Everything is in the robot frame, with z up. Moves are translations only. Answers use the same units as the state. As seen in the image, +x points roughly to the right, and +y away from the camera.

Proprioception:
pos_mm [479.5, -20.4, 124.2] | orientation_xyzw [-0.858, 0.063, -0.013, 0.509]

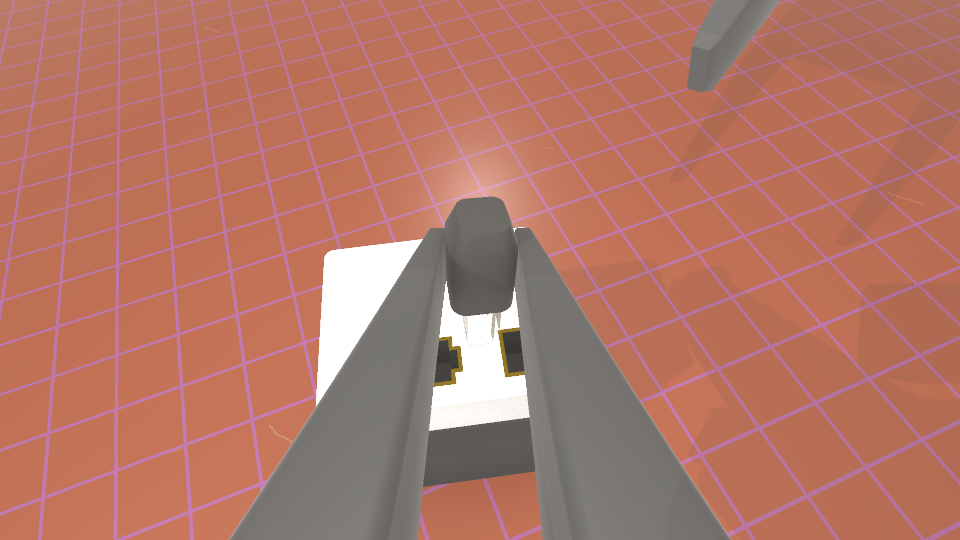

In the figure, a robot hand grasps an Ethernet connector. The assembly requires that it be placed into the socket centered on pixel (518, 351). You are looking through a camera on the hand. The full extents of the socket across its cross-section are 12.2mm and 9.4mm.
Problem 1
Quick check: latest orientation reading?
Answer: [-0.858, 0.063, -0.013, 0.509]
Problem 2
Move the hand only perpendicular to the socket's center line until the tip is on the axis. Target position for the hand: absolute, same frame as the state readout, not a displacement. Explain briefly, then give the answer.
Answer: Now at [479.5, -20.4, 124.2]
Move by [10.6, -2.8, 0.0]
x: 479.5 + 10.6 = 490.1
y: -20.4 - 2.8 = -23.2
z: 124.2 + 0.0 = 124.2
Answer: [490.1, -23.2, 124.2]
